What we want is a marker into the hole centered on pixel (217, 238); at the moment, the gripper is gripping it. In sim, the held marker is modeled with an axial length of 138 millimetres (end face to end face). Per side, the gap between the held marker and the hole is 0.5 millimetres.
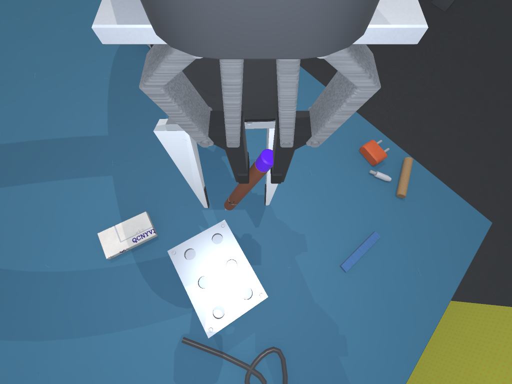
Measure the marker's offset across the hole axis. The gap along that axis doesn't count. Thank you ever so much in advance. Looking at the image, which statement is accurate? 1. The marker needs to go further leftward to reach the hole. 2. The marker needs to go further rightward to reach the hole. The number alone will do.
1
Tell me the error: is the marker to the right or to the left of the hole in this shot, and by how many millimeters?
To the right, 8 millimeters
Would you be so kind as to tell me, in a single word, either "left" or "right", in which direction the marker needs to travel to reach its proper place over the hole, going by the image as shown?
left
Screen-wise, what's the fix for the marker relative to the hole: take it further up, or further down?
Take it further down on the screen.
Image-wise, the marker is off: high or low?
High
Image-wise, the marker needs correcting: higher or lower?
Lower
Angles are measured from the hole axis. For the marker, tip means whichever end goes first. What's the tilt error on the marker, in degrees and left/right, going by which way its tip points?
13° left
